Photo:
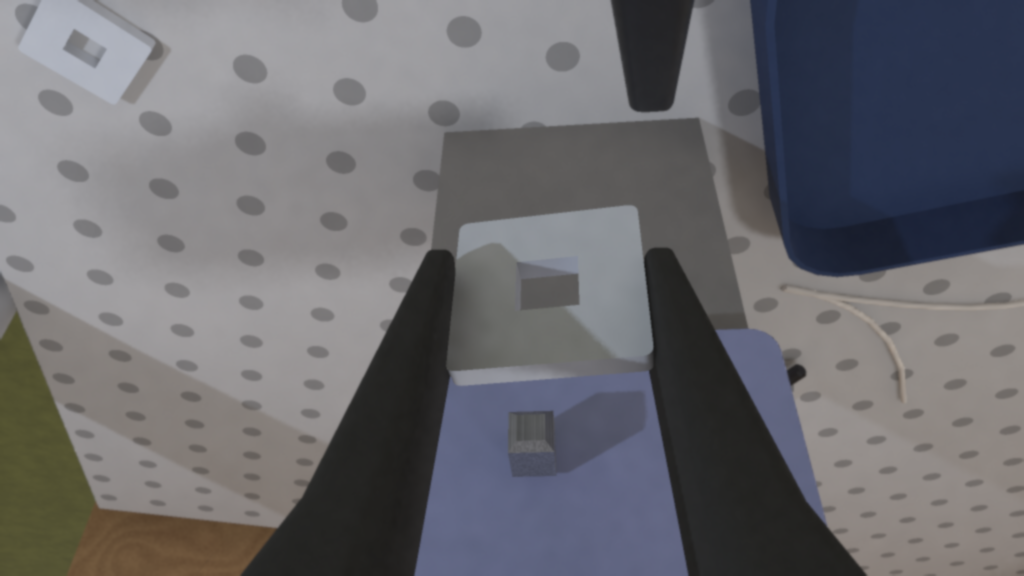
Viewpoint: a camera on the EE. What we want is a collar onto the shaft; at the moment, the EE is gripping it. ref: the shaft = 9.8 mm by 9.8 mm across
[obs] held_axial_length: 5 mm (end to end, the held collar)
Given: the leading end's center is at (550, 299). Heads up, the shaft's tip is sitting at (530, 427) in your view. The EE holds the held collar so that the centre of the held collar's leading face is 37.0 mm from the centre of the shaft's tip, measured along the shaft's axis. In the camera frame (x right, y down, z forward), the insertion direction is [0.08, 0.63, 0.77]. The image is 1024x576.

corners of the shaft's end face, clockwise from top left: (516, 414), (544, 414), (545, 440), (515, 440)
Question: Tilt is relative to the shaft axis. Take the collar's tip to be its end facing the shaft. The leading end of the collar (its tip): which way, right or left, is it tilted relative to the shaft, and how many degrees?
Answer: Right, 6°
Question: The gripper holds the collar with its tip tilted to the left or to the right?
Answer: The tip is tilted to the right.
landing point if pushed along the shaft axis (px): (558, 406)
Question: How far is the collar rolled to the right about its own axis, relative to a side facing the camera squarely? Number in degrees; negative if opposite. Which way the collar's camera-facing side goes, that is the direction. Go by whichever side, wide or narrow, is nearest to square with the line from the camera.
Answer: -10
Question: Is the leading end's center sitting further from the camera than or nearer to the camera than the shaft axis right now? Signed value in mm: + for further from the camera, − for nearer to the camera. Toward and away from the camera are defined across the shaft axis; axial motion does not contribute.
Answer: 4
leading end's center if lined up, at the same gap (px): (516, 323)
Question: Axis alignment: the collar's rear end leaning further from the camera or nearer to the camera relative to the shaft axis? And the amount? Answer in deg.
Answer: 1° further
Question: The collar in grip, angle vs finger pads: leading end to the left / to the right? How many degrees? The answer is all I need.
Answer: 8° right
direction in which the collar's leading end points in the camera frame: [0.19, 0.63, 0.75]
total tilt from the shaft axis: 6°
